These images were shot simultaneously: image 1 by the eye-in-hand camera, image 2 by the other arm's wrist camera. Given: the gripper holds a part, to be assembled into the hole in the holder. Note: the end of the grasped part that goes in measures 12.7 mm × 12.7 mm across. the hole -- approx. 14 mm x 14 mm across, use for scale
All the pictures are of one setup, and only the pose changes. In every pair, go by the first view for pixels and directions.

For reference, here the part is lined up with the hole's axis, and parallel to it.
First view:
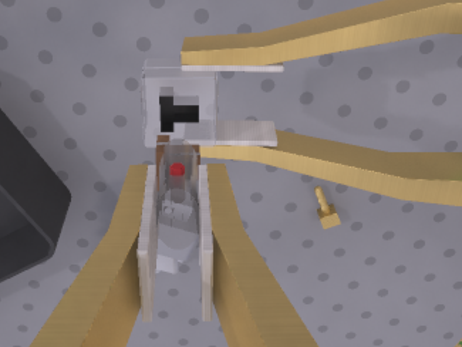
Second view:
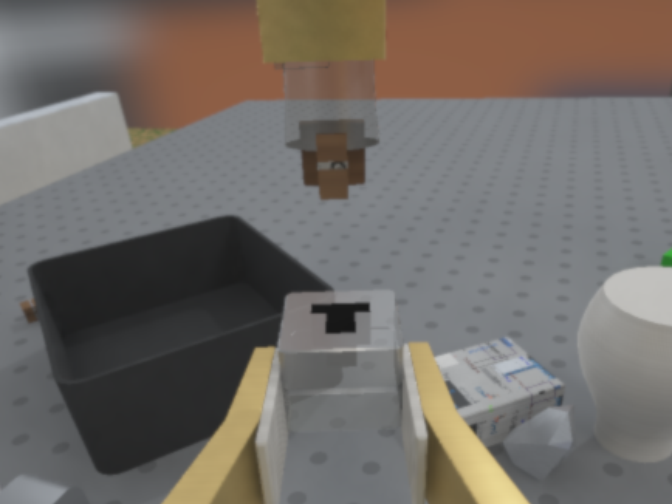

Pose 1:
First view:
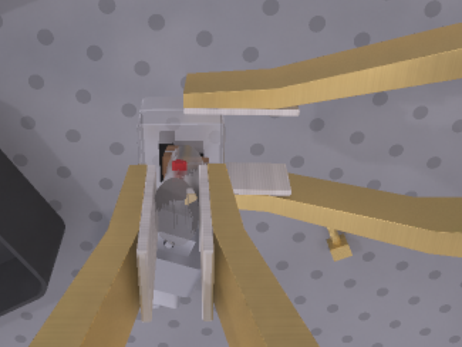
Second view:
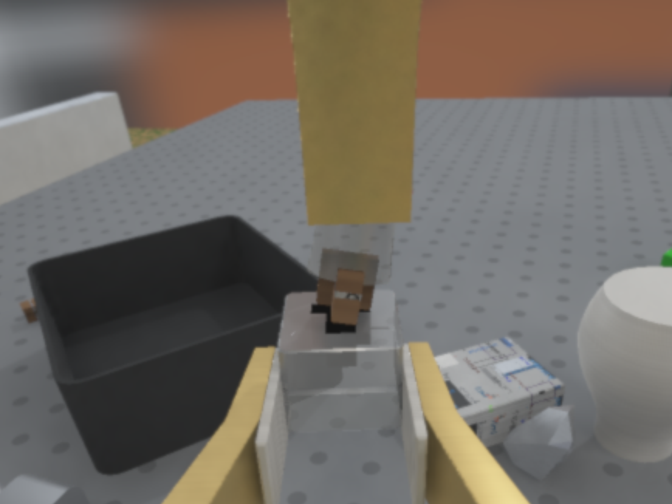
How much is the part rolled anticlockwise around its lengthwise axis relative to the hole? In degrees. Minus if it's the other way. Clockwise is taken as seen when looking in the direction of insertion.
0
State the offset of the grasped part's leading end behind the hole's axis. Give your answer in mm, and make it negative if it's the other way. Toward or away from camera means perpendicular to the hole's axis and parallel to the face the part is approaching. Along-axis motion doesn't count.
-0.8
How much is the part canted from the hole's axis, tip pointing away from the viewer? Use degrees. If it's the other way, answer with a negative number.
10
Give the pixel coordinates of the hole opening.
(181, 163)
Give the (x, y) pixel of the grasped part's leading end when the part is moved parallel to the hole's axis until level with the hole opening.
(188, 160)
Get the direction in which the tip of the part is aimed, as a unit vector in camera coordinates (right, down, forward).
[0.09, -0.34, 0.94]
